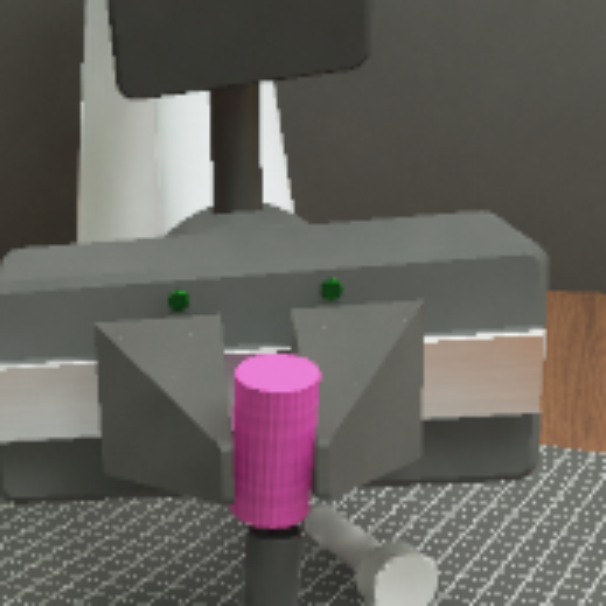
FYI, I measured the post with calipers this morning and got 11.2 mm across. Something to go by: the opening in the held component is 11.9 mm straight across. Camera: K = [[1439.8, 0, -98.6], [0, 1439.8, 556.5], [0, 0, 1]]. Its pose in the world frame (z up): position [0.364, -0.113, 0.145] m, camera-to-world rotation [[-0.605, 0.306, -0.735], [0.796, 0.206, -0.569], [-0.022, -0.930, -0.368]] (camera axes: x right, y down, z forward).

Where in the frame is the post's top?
[275, 530]
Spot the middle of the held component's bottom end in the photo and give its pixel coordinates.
[269, 506]
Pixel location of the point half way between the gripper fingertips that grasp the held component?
[275, 473]
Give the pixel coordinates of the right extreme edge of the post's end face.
[303, 532]
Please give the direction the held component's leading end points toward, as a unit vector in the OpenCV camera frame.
[0.09, 0.82, 0.57]
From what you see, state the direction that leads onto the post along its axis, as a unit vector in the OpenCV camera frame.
[0.02, 0.93, 0.37]
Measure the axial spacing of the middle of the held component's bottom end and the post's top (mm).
5.0 mm
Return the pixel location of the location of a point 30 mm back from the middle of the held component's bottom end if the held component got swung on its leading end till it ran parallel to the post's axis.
[280, 360]
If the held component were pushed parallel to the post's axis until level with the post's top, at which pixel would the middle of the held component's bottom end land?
[267, 529]
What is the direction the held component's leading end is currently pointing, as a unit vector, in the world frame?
[-0.23, -0.08, -0.97]
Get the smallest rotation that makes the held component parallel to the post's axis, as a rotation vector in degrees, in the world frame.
[5, -13, 0]
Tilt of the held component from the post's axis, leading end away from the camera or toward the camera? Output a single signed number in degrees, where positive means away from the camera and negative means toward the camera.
14
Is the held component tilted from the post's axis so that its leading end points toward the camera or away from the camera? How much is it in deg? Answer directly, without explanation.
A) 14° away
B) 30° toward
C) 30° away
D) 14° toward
A
